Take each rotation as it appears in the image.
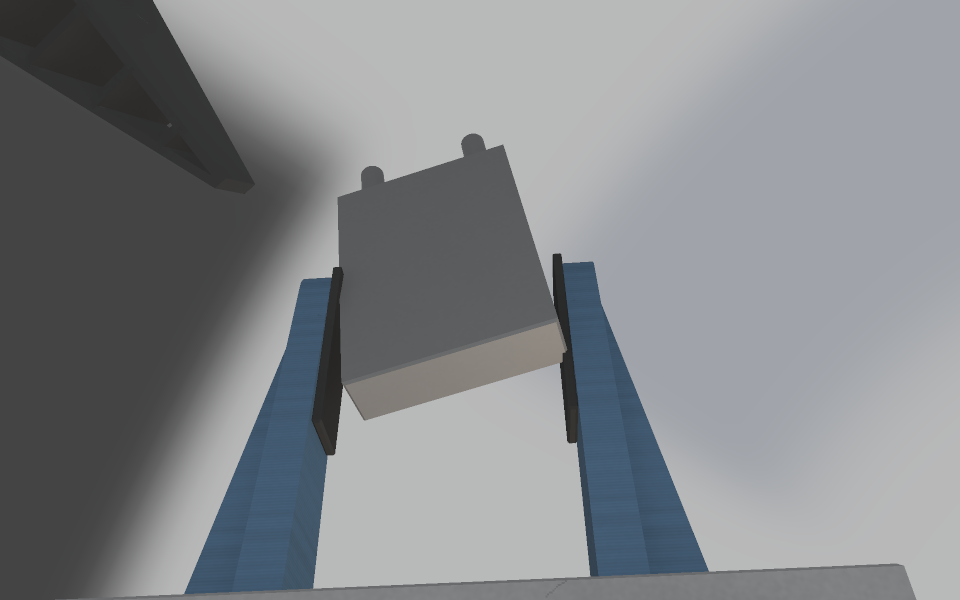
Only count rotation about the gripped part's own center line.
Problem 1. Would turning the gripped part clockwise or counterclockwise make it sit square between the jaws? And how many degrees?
Clockwise, 11 degrees
